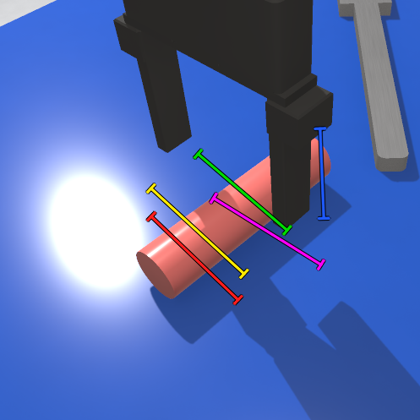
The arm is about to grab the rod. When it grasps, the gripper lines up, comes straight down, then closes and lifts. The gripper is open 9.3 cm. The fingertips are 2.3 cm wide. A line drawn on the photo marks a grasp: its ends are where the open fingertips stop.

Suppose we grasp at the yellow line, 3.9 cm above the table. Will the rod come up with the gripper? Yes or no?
No
